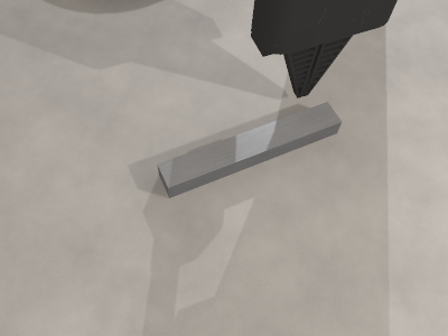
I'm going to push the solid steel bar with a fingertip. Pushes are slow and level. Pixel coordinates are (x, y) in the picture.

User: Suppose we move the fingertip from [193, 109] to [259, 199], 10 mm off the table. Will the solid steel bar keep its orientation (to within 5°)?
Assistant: No
